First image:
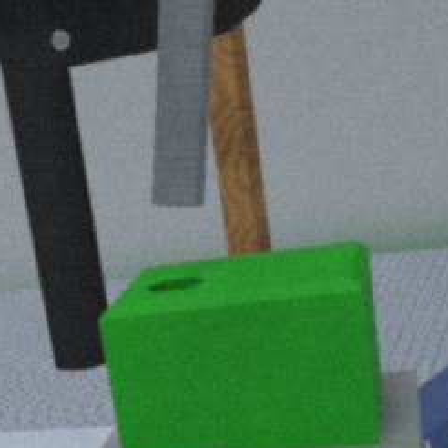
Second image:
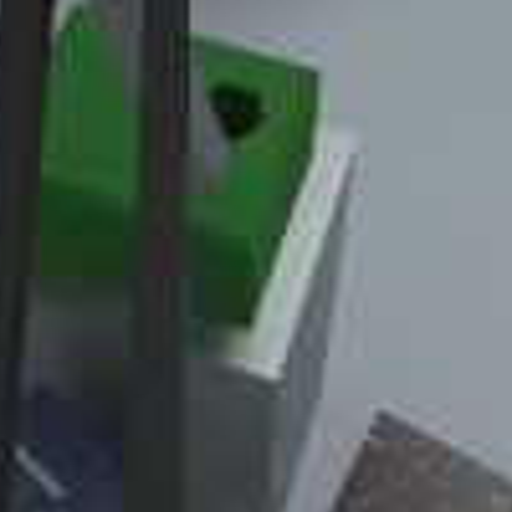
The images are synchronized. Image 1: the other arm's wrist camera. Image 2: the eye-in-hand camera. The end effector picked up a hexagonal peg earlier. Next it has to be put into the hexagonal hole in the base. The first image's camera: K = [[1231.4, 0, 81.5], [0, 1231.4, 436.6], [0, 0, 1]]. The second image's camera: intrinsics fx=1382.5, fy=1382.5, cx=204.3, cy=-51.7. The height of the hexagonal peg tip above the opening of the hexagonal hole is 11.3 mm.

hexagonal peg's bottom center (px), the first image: (178, 204)
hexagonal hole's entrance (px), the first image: (175, 284)
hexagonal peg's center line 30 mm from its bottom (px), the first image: (185, 30)
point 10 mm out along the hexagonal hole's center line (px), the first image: (166, 226)
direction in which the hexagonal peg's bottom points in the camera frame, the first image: [-0.02, 0.96, 0.26]
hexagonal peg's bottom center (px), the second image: (198, 160)
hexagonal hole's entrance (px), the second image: (230, 111)
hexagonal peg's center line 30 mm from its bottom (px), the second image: (147, 43)
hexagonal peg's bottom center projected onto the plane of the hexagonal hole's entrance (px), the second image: (199, 199)
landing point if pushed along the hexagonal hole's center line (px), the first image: (187, 266)
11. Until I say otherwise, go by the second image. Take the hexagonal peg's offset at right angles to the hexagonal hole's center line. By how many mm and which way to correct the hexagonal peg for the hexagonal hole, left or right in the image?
4.8 mm right
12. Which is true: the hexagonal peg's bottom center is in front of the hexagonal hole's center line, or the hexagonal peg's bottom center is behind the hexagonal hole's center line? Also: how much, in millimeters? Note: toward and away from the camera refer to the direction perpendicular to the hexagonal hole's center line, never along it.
in front, 15.2 mm
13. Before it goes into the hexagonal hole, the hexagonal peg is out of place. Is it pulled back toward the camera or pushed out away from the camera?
Pulled back
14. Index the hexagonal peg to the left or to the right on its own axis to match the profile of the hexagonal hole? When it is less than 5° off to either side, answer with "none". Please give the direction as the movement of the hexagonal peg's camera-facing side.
left
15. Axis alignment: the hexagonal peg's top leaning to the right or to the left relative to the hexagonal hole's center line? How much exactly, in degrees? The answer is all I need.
left, 11°
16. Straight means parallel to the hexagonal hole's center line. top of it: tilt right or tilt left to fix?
right
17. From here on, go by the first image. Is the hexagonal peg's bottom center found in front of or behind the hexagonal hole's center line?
behind
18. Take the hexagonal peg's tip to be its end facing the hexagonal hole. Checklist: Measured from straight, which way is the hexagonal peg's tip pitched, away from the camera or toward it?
The tip is pitched 3° toward the camera.
